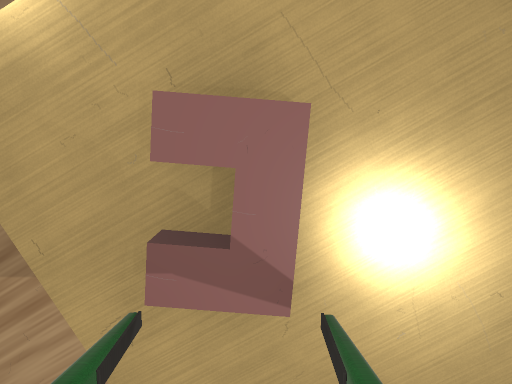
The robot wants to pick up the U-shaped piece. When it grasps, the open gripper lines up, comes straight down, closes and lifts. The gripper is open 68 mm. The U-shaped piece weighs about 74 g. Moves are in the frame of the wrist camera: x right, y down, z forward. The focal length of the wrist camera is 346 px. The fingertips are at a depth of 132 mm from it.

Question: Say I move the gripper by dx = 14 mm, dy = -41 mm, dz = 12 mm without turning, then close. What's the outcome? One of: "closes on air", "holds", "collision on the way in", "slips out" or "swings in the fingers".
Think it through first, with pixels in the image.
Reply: Open fingertips: (185, 208) and (349, 209)
Their height above the table: 11 mm
Way in: clear.
The fingers overlap it by 10 mm from their tips.
Width at the pads: 25 mm
Once gripped, the pads press on it head-on.
Weight: about 74 g
Center of mass: (235, 204), 13 mm horizontally from the middle of where it's gripped
The pads can hold that.
Answer: holds
